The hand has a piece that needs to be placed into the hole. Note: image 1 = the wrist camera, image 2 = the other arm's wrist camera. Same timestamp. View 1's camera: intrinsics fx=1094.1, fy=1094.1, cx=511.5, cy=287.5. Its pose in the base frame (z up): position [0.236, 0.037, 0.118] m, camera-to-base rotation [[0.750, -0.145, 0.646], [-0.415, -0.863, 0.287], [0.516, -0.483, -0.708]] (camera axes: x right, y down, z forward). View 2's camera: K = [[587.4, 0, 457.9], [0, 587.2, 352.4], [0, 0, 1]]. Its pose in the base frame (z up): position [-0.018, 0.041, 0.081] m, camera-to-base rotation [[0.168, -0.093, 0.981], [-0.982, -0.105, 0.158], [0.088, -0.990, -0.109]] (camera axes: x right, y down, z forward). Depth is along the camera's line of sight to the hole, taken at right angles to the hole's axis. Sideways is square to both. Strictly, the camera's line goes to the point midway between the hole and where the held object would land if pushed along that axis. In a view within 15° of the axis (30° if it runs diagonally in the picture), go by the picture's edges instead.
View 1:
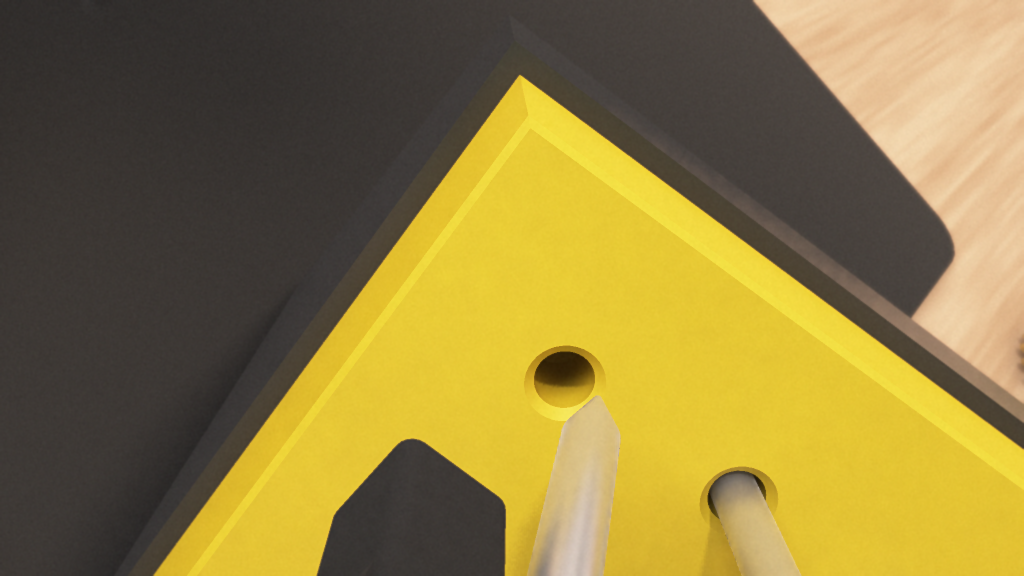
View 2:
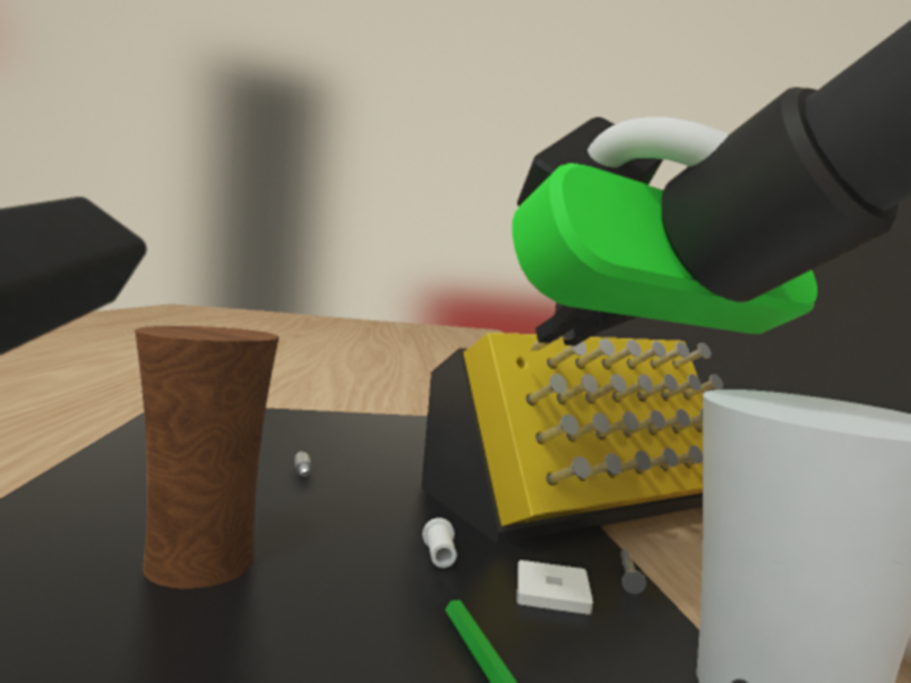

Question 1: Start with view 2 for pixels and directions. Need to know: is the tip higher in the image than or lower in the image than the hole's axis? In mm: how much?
3.0 mm higher

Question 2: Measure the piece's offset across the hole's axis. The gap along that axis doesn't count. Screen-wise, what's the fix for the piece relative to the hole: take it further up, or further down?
Take it further down on the screen.

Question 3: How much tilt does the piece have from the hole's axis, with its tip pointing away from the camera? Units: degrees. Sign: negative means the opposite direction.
10

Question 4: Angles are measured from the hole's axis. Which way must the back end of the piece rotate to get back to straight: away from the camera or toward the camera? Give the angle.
Away from the camera, 10°

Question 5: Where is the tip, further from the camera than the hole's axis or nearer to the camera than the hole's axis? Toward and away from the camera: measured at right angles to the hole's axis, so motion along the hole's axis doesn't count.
further

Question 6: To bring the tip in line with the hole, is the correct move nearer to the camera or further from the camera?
nearer

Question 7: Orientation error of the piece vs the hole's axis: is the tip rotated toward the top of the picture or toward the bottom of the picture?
up
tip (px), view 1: (597, 399)
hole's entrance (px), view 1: (565, 383)
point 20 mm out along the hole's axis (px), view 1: (582, 487)
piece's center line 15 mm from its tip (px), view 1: (581, 488)
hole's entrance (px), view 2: (522, 363)
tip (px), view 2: (530, 350)
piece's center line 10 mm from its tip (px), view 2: (540, 344)
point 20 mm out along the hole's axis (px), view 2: (543, 348)
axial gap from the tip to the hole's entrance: 9.5 mm
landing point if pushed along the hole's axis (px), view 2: (520, 357)
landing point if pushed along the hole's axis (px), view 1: (588, 357)
